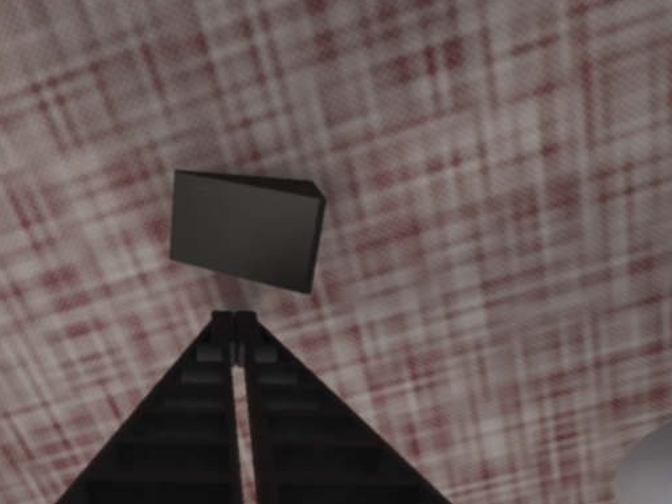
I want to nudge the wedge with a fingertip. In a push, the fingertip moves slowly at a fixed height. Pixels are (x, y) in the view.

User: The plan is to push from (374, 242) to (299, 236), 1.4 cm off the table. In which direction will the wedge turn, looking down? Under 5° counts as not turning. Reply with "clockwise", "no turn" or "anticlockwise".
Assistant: no turn
